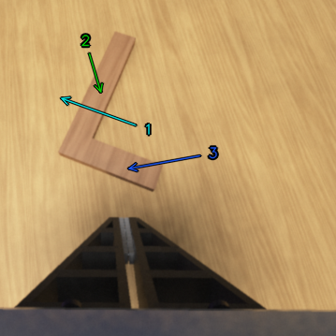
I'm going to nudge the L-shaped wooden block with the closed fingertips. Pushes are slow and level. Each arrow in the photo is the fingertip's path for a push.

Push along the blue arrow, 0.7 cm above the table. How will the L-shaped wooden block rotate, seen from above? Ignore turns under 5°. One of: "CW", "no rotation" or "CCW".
CW
